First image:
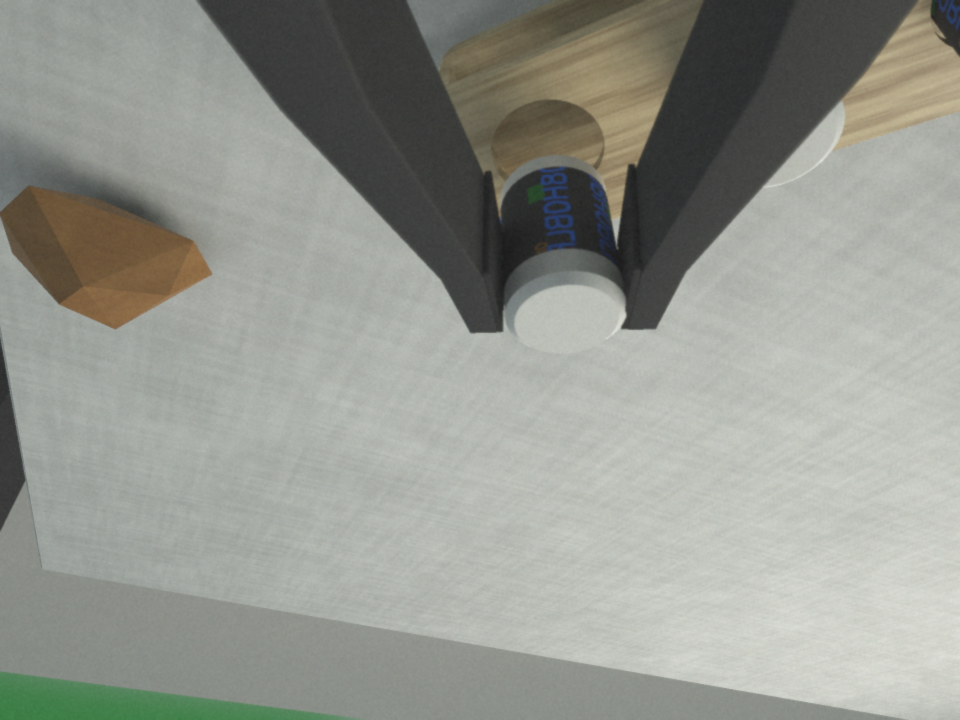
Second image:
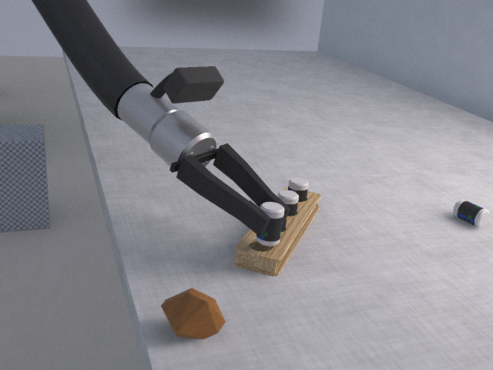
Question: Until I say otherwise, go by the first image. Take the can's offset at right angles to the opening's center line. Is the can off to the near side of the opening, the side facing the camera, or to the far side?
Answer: far
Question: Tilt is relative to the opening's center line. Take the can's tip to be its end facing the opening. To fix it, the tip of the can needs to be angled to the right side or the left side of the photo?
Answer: It needs to be angled to the right side.
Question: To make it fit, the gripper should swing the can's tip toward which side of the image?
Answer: Right
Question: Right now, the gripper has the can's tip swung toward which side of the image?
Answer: Left
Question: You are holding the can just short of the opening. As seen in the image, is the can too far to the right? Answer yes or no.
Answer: Yes
